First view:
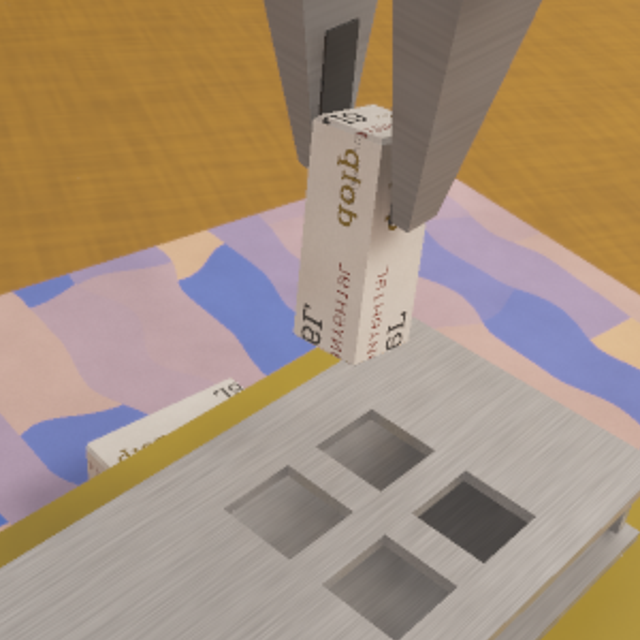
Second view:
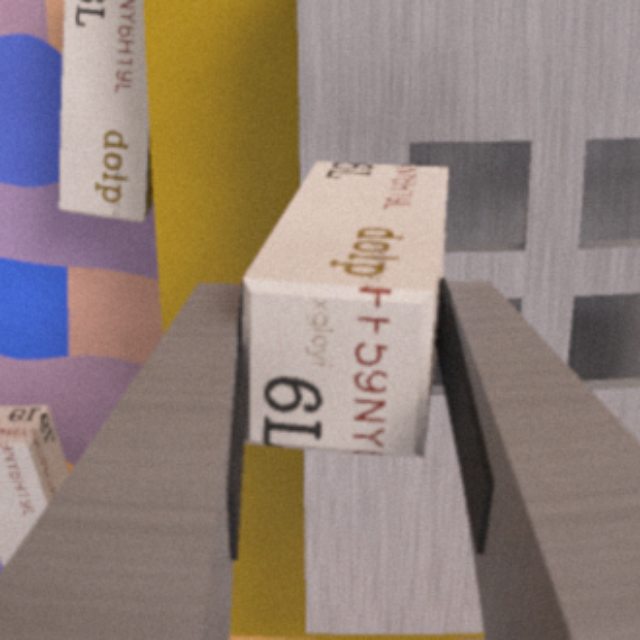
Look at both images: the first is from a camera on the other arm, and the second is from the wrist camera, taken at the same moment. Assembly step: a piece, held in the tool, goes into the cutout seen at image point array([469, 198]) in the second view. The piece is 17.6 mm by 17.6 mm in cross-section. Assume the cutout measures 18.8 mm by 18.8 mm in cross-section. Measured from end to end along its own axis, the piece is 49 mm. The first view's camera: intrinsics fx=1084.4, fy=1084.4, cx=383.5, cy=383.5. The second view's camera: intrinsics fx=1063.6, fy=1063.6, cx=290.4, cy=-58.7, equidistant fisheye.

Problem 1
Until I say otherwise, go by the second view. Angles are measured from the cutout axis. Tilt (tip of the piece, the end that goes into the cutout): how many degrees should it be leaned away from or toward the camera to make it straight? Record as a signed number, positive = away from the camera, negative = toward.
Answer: -8.2°
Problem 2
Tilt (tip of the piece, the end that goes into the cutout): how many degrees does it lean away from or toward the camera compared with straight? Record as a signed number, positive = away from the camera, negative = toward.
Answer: 8.2°
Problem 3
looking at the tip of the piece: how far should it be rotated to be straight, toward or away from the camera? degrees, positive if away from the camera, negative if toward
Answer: -8.2°
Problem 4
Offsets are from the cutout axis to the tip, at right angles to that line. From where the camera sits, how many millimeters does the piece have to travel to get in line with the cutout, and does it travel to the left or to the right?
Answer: 13 mm, to the right
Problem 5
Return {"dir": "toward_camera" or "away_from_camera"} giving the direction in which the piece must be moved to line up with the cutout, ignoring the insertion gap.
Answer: {"dir": "away_from_camera"}
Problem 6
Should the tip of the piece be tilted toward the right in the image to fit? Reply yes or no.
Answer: no
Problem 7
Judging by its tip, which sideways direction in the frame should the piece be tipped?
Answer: Left
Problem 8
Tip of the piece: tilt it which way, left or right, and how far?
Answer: 4.6° to the left
